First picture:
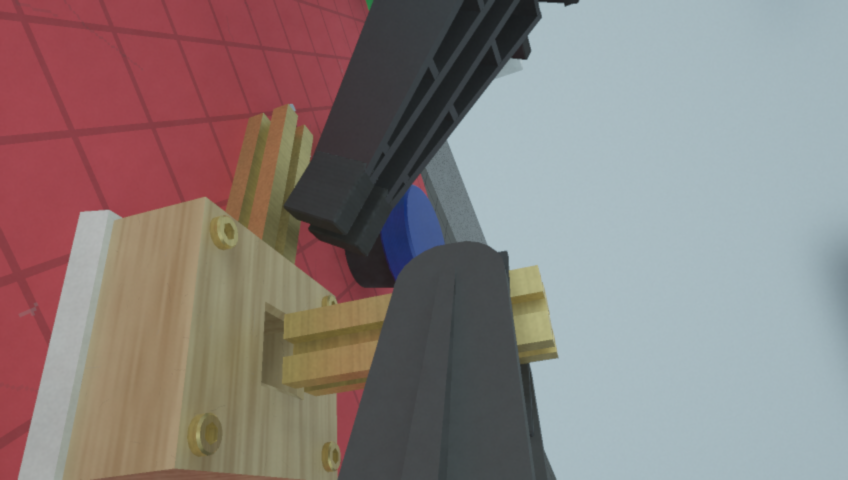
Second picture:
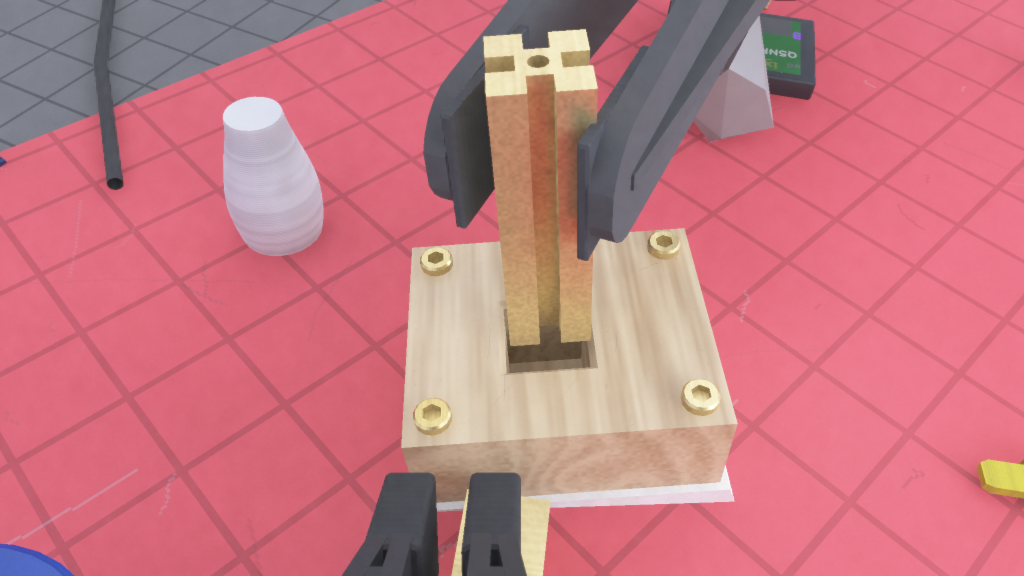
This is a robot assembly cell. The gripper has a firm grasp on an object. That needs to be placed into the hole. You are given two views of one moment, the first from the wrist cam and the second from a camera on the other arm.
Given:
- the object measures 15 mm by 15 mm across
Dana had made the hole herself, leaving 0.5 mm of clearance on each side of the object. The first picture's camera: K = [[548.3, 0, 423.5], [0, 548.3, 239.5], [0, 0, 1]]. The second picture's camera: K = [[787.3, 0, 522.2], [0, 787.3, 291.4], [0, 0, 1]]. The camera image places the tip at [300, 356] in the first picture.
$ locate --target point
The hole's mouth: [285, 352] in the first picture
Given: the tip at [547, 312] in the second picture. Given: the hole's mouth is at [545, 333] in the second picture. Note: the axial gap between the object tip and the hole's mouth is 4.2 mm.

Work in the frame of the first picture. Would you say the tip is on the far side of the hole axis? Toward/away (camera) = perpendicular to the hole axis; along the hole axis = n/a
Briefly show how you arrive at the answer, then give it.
The first picture: tip at [300, 356], hole at [285, 352]
The second picture: tip at [547, 312], hole at [545, 333]
Let g be the gap along the axis, d the offset away from the first picture's camera, and s the offset downward in the first picture
s ≈ 1.4 mm
In the first picture it looks 3.1 mm out along the axis: 0.88 g + 0.48 d = 3.1
In the second picture it looks 0.6 mm across the axis (right is positive): -0.94 d - 0.35 s = 0.6
Solving: g = 4.2 mm, d = -1.2 mm
So: No
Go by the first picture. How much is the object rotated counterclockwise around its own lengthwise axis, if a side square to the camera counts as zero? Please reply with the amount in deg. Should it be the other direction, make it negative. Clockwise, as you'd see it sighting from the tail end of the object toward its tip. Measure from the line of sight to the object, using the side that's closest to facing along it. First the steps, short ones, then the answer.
Across its tip, its midline runs from [299, 390] to [301, 324]
Square to the camera, that would run from [305, 390] to [296, 322]
So it's rolled about 18° clockwise
So: -18
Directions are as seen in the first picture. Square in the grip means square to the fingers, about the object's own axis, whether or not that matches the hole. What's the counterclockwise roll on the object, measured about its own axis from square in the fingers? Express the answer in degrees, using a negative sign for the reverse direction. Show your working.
Across its tip, its midline runs from [299, 390] to [301, 324]
Square in the fingers, that would run from [292, 383] to [308, 331]
So it's rolled about 27° counterclockwise
So: +27
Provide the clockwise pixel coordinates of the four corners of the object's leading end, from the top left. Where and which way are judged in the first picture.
[284, 314], [316, 333], [315, 396], [282, 383]
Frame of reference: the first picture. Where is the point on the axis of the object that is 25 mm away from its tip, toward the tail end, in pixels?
[406, 337]
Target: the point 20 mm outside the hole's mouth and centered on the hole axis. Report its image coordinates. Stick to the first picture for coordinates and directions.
[367, 337]
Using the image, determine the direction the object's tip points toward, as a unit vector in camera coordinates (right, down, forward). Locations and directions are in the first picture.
[-0.95, 0.21, 0.22]
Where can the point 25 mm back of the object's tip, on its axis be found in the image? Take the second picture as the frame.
[543, 217]
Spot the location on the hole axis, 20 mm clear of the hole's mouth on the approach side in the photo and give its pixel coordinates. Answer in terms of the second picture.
[542, 263]
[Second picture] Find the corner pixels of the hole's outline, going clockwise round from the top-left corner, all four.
[503, 305], [582, 299], [590, 363], [506, 369]
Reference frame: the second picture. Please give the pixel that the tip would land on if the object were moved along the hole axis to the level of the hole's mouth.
[548, 326]
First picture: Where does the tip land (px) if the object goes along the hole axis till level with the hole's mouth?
[283, 359]
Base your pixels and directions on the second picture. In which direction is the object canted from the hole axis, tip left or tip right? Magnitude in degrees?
0 deg
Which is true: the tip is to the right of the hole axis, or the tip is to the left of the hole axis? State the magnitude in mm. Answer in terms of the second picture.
0.6 mm right
